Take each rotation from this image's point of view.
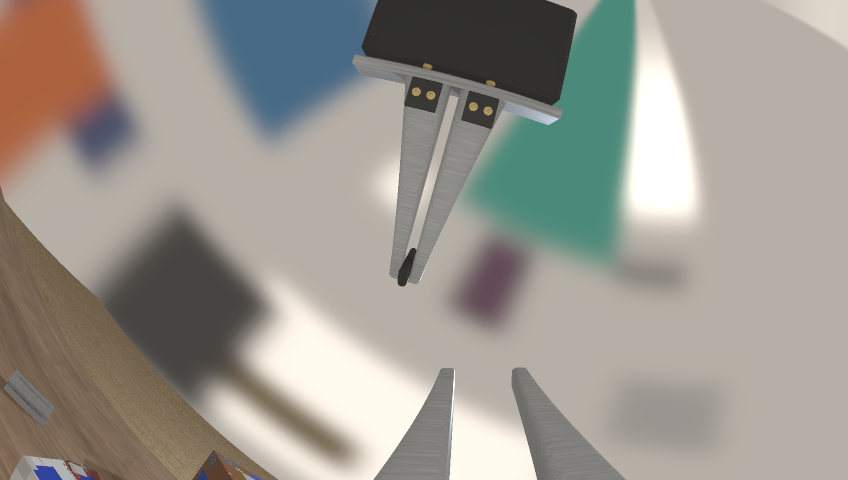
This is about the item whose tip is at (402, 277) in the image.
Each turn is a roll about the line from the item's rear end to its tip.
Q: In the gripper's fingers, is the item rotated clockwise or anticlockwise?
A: anticlockwise
